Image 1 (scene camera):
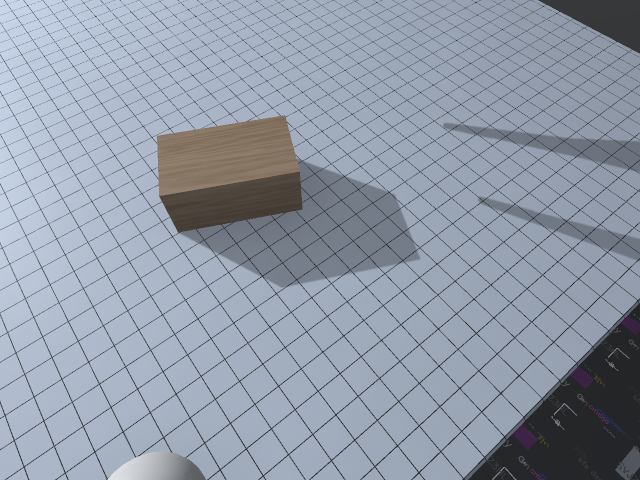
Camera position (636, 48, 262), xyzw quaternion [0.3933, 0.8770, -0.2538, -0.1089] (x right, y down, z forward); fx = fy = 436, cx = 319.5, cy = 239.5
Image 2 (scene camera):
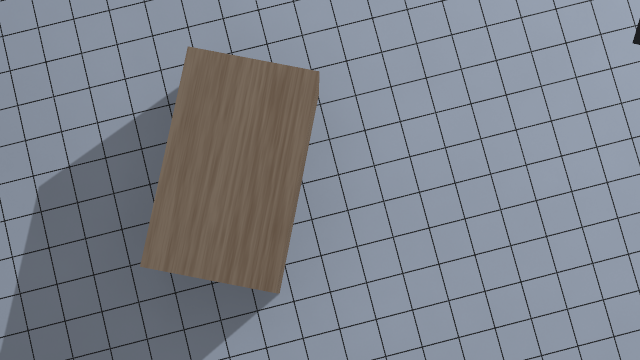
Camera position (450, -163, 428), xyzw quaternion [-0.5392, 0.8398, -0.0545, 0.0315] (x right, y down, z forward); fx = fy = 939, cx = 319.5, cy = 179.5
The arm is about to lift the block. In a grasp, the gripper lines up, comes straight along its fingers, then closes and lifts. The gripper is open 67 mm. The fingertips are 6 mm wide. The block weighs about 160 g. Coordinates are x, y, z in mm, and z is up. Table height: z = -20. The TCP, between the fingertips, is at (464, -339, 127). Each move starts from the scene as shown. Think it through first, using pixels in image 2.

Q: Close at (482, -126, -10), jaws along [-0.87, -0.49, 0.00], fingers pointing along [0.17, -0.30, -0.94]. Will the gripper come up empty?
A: Open fingertips: (156, 227) and (271, 312)
Their height above the table: 10 mm
Way in: clear.
The fingers overlap it by 39 mm from their tips.
They meet a corner or a slope.
That's too steep for friction to hold.
Answer: Yes.

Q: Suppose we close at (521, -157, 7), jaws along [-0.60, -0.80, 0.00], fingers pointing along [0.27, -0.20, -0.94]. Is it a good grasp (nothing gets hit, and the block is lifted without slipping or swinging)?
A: Open fingertips: (165, 146) and (310, 176)
Their height above the table: 27 mm
Way in: clear.
The fingers overlap it by 21 mm from their tips.
Width at the pads: 58 mm
Once gripped, the pads press on it head-on.
Weight: about 160 g
Center of mass: (235, 174)
The pads can hold that.
Answer: Yes

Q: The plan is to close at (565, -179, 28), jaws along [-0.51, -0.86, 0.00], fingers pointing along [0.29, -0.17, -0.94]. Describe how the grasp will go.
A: Open fingertips: (162, 33) and (314, 49)
Their height above the table: 48 mm
Way in: clear.
Between the pads: nothing. They close 3 mm to the side of it.
Answer: The fingers miss it, and close on air.

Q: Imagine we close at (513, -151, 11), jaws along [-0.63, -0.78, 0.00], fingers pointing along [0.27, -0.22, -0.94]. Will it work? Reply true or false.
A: Open fingertips: (160, 161) and (305, 198)
Their height above the table: 31 mm
Way in: clear.
The fingers overlap it by 17 mm from their tips.
Width at the pads: 59 mm
Once gripped, the pads press on it head-on.
Weight: about 160 g
Center of mass: (235, 174)
The pads can hold that.
Answer: true

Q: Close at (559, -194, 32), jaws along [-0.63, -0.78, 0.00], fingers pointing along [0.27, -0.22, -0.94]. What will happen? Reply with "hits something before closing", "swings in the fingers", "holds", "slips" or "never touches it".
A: Open fingertips: (202, 20) and (352, 57)
Their height above the table: 52 mm
Way in: clear.
Between the pads: nothing. They close 16 mm to the side of it.
Answer: never touches it
